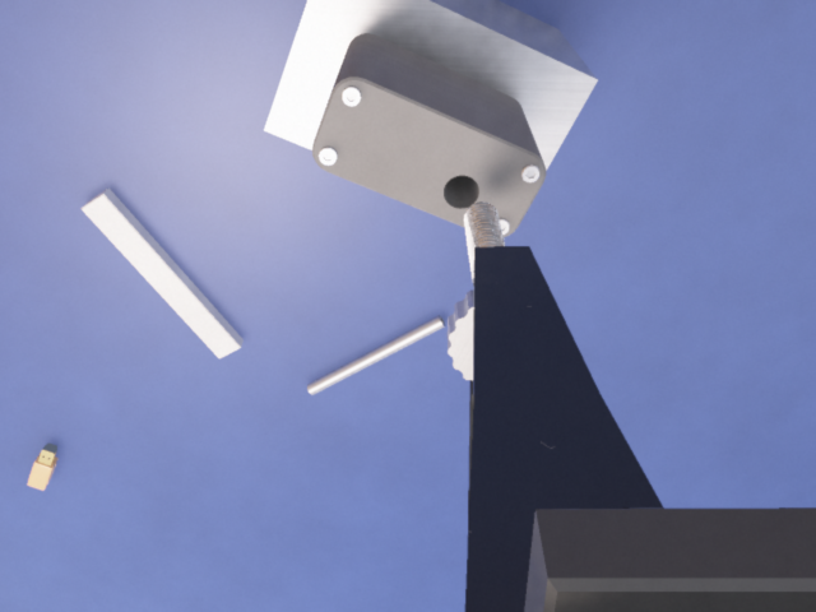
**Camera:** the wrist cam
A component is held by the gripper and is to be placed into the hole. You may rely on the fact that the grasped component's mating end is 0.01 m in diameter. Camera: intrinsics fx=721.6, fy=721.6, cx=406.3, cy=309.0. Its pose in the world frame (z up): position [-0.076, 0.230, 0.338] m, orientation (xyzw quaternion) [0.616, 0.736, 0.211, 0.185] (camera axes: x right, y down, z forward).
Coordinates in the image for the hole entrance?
(461, 192)
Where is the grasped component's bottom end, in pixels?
(481, 216)
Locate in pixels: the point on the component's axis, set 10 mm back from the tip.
(483, 232)
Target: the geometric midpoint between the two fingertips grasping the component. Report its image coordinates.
(497, 316)
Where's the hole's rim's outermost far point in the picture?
(463, 208)
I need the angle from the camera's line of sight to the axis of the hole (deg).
24
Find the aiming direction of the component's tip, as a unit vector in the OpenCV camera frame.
[0.01, -0.54, 0.84]
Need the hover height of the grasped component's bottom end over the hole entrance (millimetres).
13
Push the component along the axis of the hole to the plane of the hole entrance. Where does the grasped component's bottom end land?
(477, 197)
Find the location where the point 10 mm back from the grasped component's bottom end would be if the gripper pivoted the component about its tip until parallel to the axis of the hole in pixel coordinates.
(483, 232)
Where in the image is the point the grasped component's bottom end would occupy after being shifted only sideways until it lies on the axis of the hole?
(463, 211)
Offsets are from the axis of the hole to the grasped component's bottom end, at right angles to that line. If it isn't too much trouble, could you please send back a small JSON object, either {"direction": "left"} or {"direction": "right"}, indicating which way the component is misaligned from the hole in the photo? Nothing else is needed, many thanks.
{"direction": "right"}
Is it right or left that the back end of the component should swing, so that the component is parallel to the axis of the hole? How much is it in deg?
0 deg
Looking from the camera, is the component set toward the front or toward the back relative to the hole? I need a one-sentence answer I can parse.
It is set toward the back.
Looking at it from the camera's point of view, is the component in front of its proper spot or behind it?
behind
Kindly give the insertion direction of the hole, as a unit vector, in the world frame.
[0.00, 0.00, -1.00]
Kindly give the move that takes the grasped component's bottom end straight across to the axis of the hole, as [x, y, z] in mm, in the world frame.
[-0.8, -5.3, 0.0]
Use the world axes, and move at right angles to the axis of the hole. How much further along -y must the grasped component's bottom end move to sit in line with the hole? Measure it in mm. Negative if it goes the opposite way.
5
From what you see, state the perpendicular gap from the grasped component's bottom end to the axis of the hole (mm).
5
